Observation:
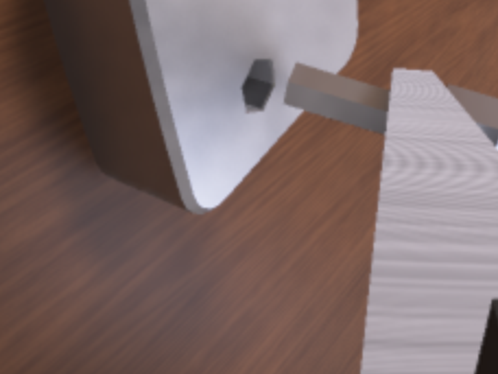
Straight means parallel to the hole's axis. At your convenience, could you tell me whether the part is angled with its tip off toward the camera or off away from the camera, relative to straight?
Toward
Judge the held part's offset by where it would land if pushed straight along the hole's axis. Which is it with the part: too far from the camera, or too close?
Too far from the camera, 6.8 mm.
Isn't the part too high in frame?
Yes
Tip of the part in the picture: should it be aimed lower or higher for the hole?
lower
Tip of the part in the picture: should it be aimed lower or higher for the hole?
lower
